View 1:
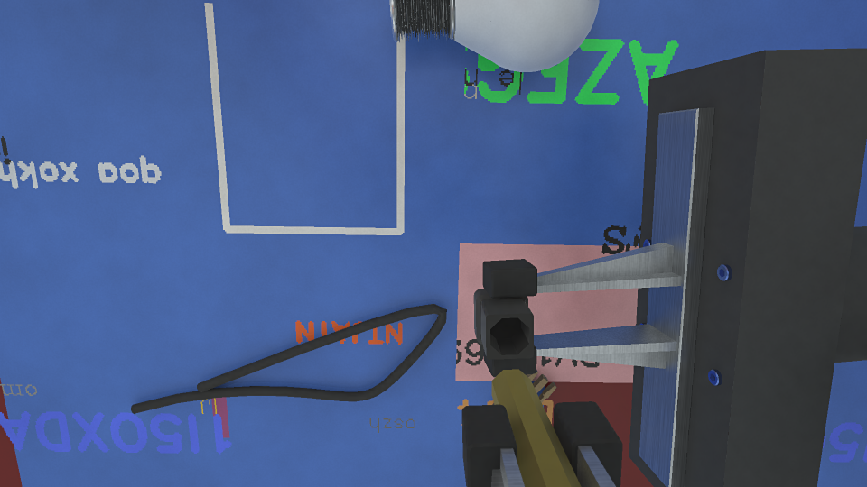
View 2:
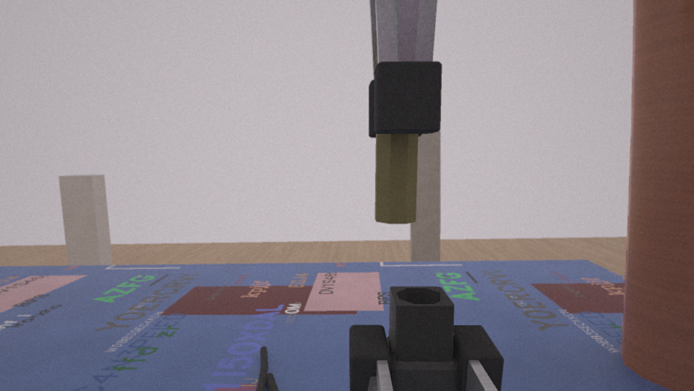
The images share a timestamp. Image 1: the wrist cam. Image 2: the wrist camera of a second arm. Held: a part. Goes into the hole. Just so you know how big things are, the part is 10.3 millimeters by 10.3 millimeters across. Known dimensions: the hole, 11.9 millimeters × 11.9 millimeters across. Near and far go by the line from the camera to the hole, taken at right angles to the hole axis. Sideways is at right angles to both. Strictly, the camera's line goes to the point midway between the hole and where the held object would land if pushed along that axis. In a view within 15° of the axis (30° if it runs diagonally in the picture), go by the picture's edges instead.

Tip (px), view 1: (511, 387)
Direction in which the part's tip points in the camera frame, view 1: [-0.01, -0.20, 0.98]
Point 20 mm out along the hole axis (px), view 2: (422, 220)
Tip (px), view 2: (394, 220)
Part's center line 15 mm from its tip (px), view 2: (396, 163)
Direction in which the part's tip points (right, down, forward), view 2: [0.00, 0.99, 0.13]
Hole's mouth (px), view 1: (509, 336)
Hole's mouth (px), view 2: (420, 295)
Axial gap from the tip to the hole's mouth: 19 mm
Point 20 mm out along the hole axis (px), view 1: (522, 365)

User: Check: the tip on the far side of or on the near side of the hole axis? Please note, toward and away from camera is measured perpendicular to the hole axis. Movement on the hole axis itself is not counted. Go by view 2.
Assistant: Far side

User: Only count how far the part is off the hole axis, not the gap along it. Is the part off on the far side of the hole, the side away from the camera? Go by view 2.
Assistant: Yes
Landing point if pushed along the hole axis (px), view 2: (393, 291)
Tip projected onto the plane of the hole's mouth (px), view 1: (500, 357)
